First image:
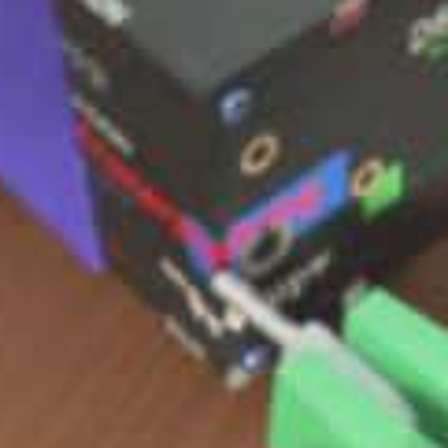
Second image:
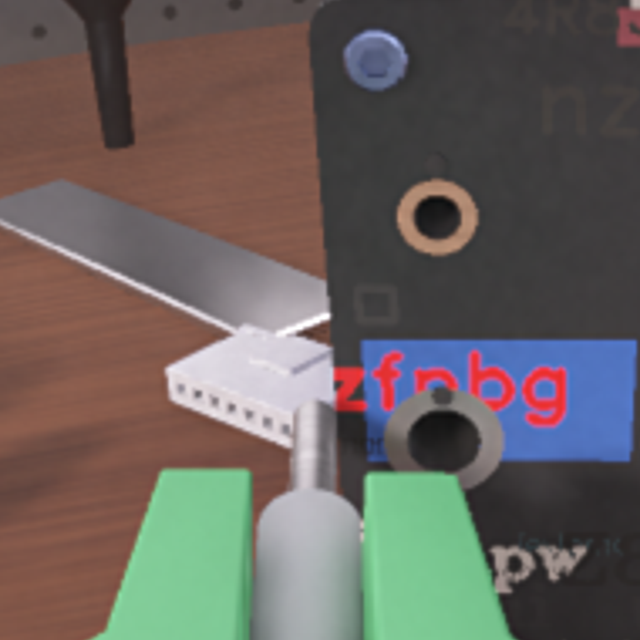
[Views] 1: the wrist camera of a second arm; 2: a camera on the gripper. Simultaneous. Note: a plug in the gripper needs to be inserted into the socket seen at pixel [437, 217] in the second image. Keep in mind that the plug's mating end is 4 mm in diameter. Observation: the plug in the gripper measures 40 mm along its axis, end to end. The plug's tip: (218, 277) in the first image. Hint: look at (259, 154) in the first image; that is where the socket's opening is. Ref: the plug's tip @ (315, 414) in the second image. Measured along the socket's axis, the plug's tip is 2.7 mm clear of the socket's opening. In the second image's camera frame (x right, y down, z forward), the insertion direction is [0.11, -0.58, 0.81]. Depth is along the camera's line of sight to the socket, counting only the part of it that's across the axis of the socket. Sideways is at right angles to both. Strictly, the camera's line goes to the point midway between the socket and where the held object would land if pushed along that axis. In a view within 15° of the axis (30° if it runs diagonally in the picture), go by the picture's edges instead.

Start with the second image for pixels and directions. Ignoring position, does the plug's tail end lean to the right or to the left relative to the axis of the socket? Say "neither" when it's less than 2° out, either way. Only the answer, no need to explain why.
right
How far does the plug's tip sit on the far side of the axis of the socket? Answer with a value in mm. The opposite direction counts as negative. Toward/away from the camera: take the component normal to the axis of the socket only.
19.8
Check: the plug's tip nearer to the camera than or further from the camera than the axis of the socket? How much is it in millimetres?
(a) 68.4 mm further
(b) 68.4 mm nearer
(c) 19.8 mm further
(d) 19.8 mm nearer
c
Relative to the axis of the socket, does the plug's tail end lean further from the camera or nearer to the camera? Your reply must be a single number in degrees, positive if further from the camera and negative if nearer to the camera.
3
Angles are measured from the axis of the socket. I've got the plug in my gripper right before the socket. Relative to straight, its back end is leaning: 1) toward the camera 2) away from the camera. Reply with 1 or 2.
2
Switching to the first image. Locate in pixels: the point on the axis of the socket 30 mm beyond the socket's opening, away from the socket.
(392, 266)
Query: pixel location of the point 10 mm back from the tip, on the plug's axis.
(263, 315)
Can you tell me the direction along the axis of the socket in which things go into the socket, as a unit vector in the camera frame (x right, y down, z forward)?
[-0.66, -0.52, 0.53]
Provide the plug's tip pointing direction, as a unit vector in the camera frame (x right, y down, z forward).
[-0.72, -0.53, 0.45]
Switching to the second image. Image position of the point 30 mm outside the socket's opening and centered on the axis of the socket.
(427, 368)
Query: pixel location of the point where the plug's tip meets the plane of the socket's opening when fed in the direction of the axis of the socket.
(318, 401)
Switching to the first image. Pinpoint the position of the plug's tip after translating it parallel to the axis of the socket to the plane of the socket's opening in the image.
(208, 268)
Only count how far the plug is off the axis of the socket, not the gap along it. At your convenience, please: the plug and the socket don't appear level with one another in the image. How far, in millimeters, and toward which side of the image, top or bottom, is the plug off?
Toward the bottom, 18.5 mm
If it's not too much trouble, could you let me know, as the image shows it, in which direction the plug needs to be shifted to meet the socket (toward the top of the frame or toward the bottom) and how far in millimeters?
Toward the top of the frame, 18.5 mm
